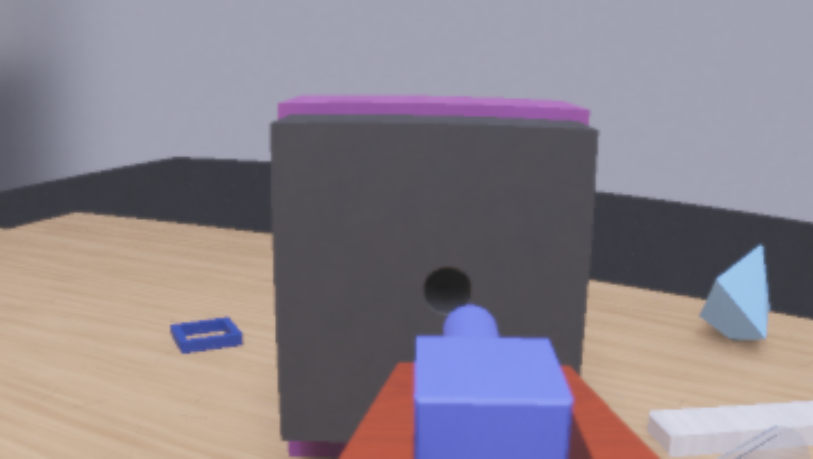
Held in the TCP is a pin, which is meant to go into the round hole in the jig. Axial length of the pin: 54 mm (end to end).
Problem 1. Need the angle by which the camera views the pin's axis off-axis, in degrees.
18 degrees
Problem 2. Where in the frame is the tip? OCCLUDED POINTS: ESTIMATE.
(469, 330)
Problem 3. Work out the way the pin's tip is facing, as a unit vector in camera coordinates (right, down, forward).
[0.00, -0.38, 0.93]
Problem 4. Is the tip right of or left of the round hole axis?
right
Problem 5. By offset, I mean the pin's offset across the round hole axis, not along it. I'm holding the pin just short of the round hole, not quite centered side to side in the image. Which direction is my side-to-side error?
Rightward.
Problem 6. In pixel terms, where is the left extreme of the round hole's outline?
(424, 293)
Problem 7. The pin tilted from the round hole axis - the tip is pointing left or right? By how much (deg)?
0 degrees
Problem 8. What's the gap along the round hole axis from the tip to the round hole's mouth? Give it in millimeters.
26 mm
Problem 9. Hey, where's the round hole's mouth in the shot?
(447, 291)
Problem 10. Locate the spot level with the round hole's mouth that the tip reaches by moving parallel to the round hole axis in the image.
(463, 291)
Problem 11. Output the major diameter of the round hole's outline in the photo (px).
47 px
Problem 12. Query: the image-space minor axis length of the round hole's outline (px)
45 px
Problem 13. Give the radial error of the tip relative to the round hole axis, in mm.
3 mm
